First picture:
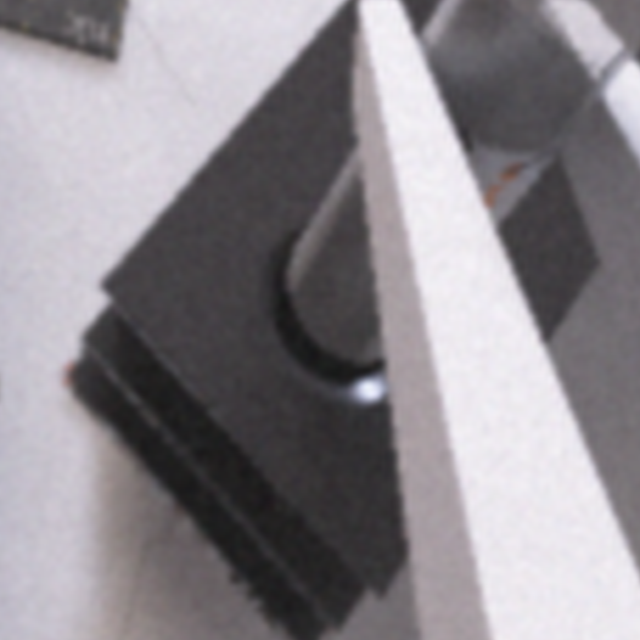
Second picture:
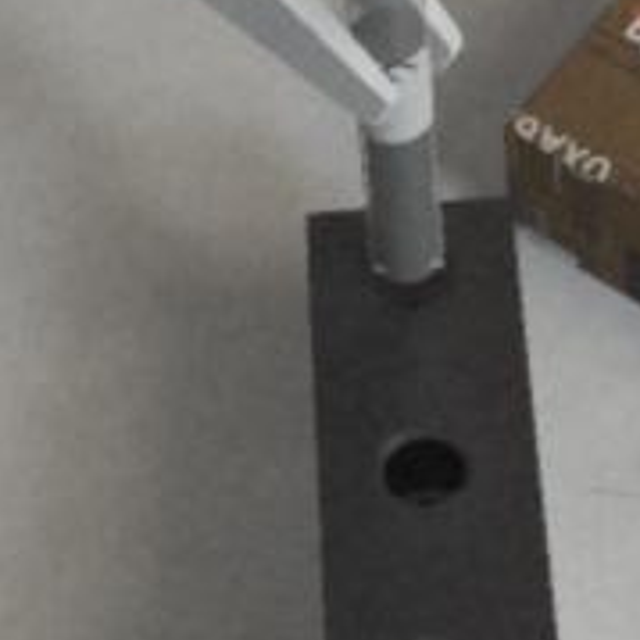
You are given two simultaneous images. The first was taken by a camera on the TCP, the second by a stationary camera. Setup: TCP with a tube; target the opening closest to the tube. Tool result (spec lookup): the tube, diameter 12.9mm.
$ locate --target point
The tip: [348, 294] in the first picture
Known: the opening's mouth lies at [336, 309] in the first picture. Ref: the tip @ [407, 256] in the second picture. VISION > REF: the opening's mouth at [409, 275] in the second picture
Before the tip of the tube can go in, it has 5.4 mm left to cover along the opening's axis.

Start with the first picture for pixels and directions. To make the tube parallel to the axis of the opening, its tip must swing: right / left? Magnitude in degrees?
0 deg
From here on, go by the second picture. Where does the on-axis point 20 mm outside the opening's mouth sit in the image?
[402, 203]
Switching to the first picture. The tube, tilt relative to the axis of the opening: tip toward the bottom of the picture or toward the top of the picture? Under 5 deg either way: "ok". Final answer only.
ok
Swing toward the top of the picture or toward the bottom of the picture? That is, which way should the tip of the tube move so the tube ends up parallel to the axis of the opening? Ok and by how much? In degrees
0 deg
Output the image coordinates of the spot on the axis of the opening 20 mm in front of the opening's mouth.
[379, 247]
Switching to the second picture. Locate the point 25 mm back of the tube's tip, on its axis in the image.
[399, 164]
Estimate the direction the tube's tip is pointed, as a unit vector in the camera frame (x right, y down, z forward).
[-0.01, 0.71, 0.71]
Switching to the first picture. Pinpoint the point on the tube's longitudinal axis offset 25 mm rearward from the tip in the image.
[405, 210]
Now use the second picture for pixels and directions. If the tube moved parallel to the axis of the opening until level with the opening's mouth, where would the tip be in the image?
[408, 275]
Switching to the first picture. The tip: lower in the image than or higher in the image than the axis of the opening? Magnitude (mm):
0.0 mm
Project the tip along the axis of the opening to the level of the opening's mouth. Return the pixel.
[337, 309]
